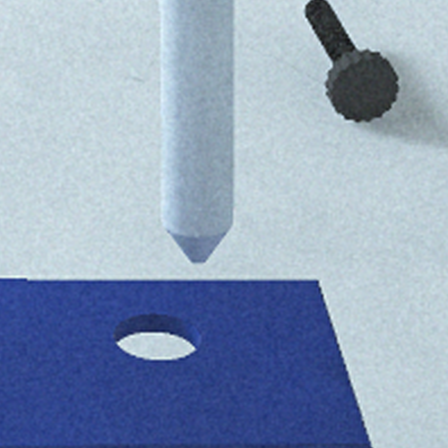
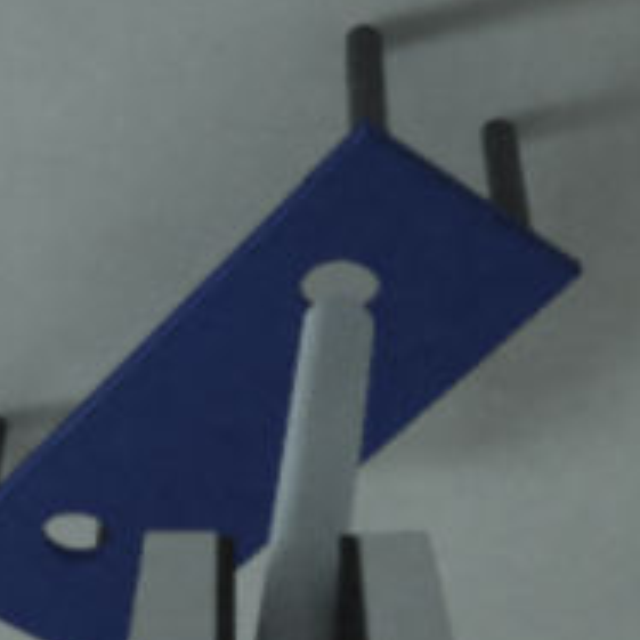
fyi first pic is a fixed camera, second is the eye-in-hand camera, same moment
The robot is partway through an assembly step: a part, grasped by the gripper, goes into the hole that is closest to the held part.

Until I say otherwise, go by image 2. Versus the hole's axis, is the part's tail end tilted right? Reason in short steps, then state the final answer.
Tip at (342, 298)
30 mm back along its center line: (318, 482)
If it were straight, that would be at (346, 483)
The difference has a component of 28.6 px left
At about 9.63 px/mm, that's 28.6 / 9.63 = 3.0 mm
Its tail end leans asin(3.0 / 30) = 6° that way, so its tip points right
Final answer: no
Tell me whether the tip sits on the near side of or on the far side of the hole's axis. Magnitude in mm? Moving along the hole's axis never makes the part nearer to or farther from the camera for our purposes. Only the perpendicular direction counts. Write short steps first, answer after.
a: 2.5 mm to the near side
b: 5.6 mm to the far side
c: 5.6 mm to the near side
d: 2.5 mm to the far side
Image 2: tip at (342, 298), hole at (340, 292)
Image 1: tip at (198, 260), hole at (157, 336)
Let g be the gap along the axis, d the offset away from image 2's camera, and s the offset to the right in image 2
s ≈ 0.3 mm
In image 2 it looks 0.7 mm out along the axis: 0.64 g + 0.77 d = 0.7
In image 1 it looks 8.8 mm out along the axis: 0.85 g - 0.39 d - 0.35 s = 8.8
Solving: g = 7.9 mm, d = -5.6 mm
Final answer: c
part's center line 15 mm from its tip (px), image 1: (197, 136)
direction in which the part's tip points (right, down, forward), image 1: [0.02, 0.92, 0.40]
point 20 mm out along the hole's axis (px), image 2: (342, 405)
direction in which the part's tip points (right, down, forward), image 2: [0.13, -0.57, 0.81]
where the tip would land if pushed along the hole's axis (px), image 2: (341, 256)
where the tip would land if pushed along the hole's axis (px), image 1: (193, 320)
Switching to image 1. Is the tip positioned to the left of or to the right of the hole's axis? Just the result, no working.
right
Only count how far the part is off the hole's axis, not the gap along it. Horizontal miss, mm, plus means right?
4.0 mm
